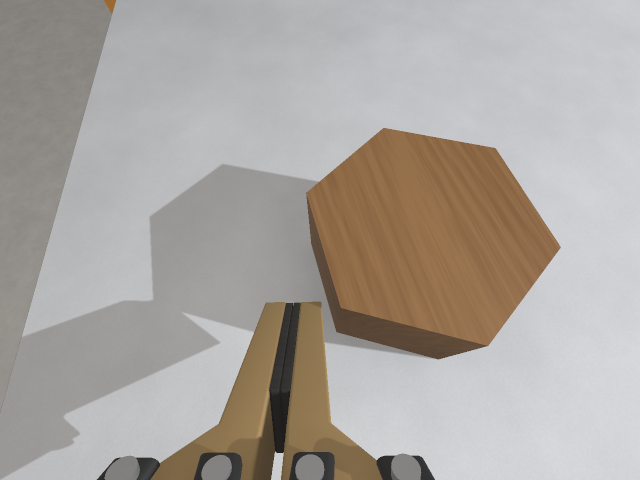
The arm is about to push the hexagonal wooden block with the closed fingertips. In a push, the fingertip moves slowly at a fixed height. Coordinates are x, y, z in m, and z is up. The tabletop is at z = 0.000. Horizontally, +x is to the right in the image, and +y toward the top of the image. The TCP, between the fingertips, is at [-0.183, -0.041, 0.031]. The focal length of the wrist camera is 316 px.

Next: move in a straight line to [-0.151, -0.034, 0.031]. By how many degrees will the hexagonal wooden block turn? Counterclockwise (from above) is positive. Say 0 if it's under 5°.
18

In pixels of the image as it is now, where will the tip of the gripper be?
[387, 307]

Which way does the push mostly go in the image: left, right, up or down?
right

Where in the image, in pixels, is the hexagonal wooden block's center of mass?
[411, 245]

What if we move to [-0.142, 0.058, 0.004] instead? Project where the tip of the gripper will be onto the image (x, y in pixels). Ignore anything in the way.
[381, 150]

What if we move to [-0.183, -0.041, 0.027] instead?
[295, 329]

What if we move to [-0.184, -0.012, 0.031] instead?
[294, 248]

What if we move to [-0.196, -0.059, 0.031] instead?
[248, 389]

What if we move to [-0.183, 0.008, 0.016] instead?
[301, 219]

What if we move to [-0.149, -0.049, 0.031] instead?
[399, 354]
